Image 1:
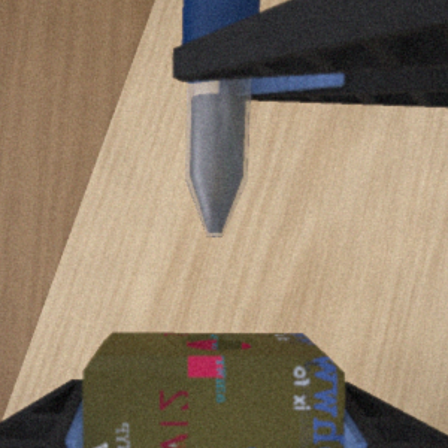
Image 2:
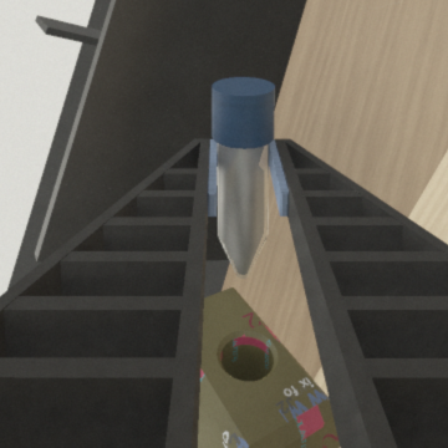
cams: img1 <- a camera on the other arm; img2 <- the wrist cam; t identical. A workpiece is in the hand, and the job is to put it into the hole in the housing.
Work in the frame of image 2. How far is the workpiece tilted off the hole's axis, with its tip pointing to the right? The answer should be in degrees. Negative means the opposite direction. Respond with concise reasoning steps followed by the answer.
Tip at (242, 274)
30 mm back along its center line: (243, 157)
If it were straight, that would be at (245, 155)
The difference has a component of 2.2 px to the left
At about 4.24 px/mm, that's 2.2 / 4.24 = 0.5 mm
Its rear end leans asin(0.5 / 30) = 1° that way, so its tip points to the right
=> 1

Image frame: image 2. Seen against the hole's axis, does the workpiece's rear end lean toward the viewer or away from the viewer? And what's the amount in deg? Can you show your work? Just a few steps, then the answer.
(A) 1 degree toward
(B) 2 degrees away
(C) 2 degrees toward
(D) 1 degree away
Tip at (242, 274)
30 mm back along its center line: (243, 157)
If it were straight, that would be at (245, 155)
The difference has a component of 2.0 px toward the viewer
At about 1.74 px/mm, that's 2.0 / 1.74 = 1.1 mm
Its rear end leans asin(1.1 / 30) = 2° that way, so its tip points away from the viewer
=> C
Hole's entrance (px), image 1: (218, 341)
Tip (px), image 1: (214, 236)
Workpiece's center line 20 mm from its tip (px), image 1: (217, 131)
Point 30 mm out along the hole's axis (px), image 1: (219, 188)
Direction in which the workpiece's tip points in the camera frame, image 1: [-0.02, 1.00, 0.07]
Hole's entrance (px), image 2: (247, 354)
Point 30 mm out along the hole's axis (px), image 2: (250, 238)
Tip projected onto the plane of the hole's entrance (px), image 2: (240, 353)
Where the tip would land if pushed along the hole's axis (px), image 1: (214, 343)

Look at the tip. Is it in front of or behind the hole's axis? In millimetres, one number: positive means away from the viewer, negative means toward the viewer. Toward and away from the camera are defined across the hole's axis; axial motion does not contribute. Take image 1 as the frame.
-1.4

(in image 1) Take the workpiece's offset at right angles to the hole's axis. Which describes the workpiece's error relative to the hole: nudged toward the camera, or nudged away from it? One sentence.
It's nudged toward the camera.
